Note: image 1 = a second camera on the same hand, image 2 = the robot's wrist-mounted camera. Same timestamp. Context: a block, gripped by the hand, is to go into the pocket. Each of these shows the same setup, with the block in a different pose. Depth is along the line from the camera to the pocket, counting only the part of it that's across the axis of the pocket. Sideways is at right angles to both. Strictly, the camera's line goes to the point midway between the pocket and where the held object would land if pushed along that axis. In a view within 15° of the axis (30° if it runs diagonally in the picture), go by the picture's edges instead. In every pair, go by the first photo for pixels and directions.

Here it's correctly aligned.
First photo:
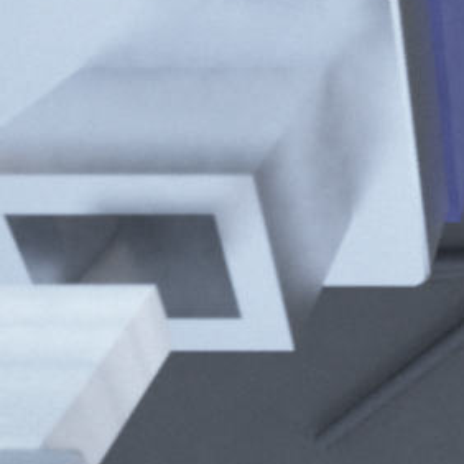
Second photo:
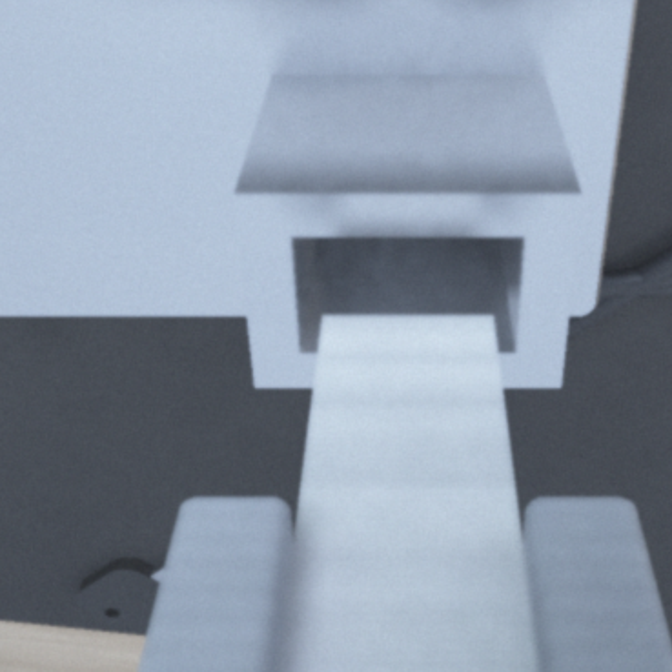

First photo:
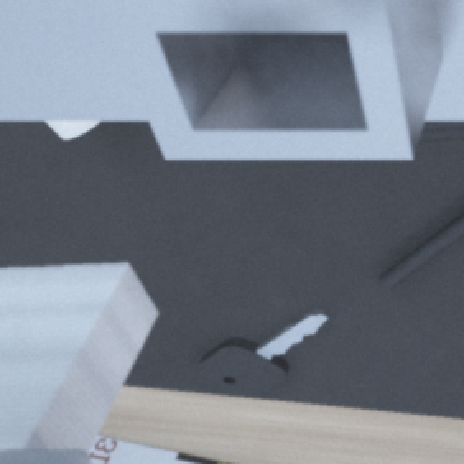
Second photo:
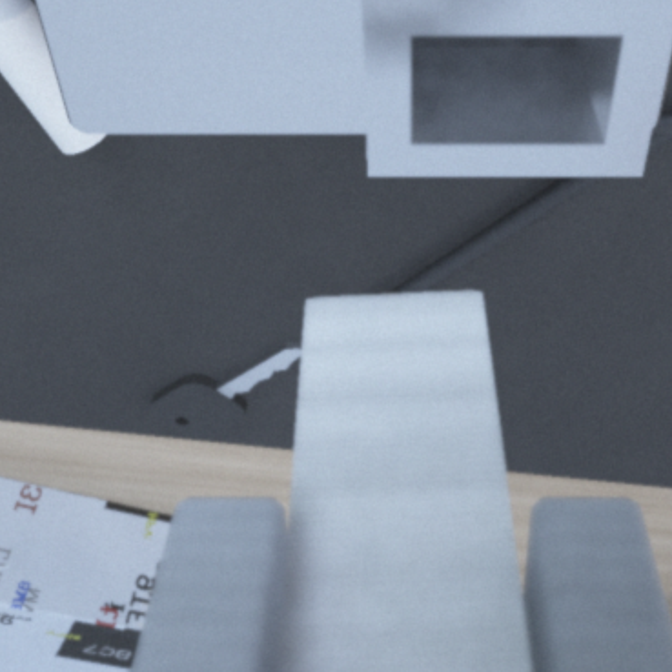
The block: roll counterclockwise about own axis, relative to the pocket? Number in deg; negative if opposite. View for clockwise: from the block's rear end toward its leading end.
1
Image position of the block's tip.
(71, 285)
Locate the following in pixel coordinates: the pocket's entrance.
(266, 83)

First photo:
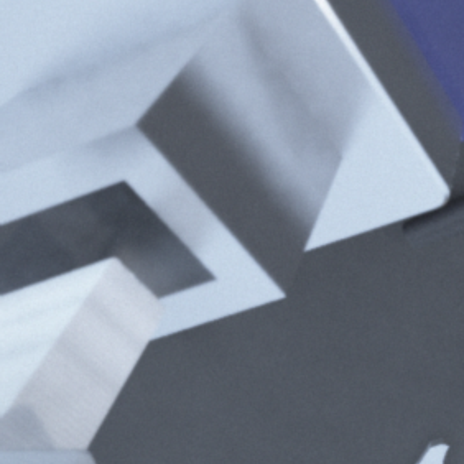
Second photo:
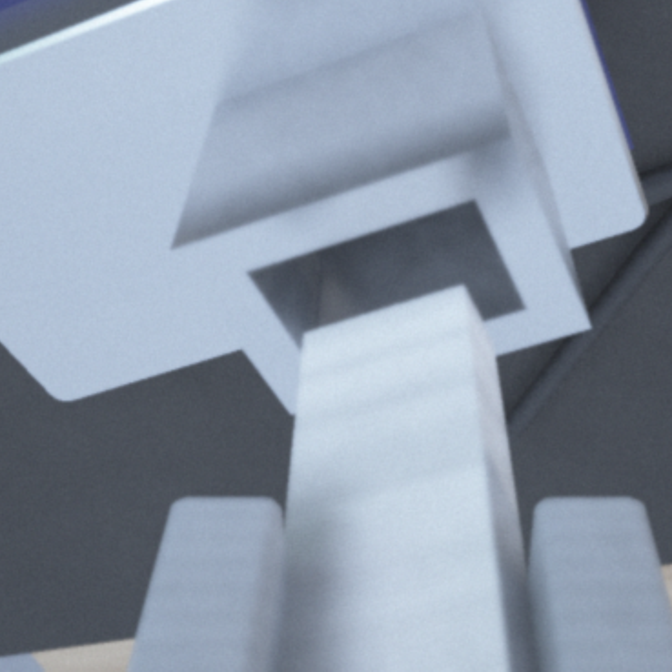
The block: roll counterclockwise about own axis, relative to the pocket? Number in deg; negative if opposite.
0
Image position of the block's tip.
(82, 298)
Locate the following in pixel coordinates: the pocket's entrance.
(83, 263)
